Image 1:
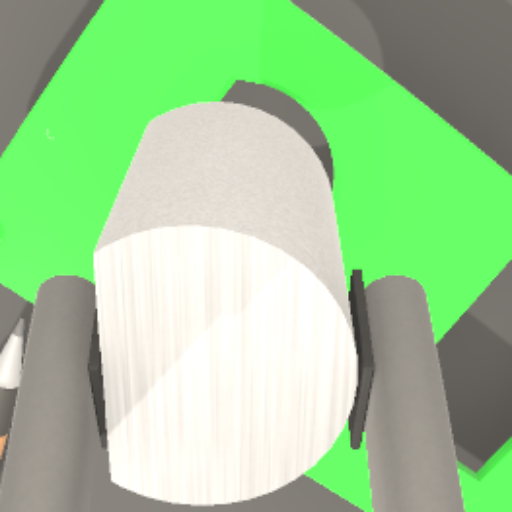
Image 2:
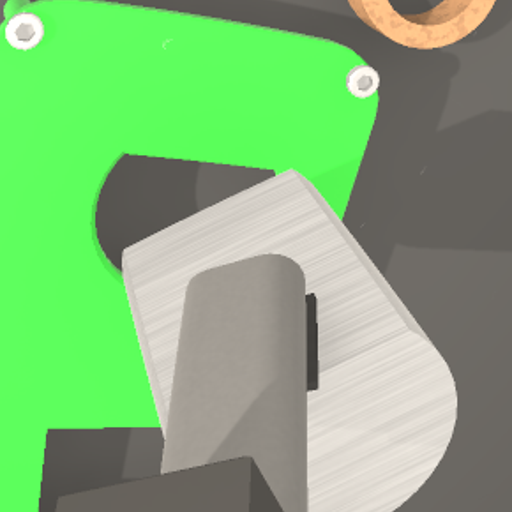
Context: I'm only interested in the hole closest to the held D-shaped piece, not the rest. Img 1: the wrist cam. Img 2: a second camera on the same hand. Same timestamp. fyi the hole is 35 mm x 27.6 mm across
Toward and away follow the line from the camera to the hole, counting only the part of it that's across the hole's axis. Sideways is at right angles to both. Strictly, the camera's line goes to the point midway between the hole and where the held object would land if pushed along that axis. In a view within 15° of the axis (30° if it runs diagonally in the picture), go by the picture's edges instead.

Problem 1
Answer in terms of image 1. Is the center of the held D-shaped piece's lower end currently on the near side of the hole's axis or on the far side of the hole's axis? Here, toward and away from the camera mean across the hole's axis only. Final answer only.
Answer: Near side
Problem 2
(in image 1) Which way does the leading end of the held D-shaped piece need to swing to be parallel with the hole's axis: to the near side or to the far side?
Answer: Far side
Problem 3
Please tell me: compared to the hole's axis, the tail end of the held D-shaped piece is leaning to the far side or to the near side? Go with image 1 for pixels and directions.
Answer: Far side
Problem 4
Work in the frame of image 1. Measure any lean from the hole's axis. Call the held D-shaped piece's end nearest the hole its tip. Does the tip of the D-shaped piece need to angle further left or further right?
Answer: Further left
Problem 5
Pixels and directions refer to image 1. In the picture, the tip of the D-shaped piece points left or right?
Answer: right
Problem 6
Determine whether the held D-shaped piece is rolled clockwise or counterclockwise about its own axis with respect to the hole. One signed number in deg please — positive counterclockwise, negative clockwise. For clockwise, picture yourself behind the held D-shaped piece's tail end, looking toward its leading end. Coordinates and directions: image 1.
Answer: 36
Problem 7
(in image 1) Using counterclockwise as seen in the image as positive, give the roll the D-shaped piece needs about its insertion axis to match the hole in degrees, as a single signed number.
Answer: -36
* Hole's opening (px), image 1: (234, 181)
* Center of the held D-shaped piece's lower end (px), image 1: (217, 214)
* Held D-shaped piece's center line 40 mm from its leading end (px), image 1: (198, 347)
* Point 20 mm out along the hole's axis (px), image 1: (234, 219)
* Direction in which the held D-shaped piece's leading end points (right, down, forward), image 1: [0.04, -0.52, 0.86]
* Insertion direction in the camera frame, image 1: [0.00, -0.47, 0.88]
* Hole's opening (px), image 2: (192, 214)
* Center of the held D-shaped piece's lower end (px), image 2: (231, 258)
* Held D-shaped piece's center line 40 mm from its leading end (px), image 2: (305, 411)
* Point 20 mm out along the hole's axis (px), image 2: (222, 266)
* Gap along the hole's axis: 23 mm
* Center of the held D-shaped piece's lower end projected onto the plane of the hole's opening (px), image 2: (195, 199)
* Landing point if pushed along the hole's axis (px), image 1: (219, 171)
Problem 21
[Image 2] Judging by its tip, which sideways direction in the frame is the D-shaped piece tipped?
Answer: Right
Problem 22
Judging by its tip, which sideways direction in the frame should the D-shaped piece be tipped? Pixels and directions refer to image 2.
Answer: Left
